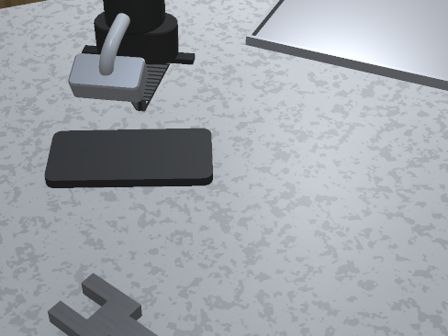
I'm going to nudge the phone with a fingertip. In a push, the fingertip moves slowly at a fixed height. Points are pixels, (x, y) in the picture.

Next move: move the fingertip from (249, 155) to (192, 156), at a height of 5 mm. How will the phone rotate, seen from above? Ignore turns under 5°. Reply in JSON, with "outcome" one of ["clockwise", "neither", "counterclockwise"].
{"outcome": "neither"}
